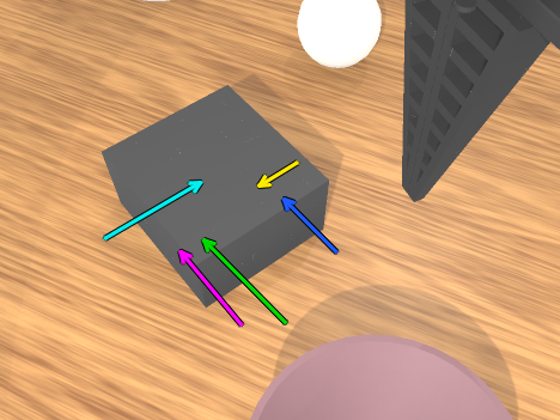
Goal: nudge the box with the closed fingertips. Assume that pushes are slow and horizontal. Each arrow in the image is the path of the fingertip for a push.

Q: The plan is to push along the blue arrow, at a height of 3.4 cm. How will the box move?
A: It slides, and turns counterclockwise by about 10° (seen from above).
